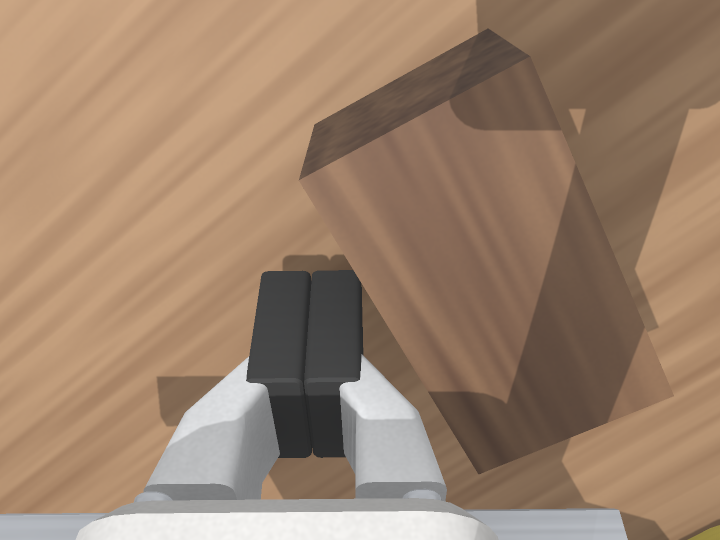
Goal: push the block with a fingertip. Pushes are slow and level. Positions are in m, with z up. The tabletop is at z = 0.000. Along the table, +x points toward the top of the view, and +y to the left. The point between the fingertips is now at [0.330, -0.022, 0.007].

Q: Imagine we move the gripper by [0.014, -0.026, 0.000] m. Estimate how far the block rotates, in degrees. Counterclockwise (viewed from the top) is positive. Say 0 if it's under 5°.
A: 0
